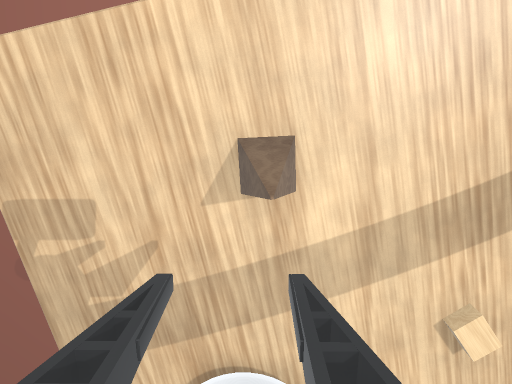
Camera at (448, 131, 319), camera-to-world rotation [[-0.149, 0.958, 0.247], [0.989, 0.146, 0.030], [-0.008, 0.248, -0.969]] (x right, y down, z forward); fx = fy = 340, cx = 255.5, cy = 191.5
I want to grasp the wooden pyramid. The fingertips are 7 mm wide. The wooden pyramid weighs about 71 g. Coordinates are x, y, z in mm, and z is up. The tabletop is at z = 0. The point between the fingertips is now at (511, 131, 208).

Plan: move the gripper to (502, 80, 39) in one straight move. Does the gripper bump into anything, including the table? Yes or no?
No

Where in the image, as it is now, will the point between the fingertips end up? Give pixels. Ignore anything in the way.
(187, 161)

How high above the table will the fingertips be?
39 mm

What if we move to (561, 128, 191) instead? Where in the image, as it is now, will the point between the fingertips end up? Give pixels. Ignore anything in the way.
(212, 360)

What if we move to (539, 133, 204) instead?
(228, 340)

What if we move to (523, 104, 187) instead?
(170, 274)

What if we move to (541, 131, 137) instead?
(233, 266)
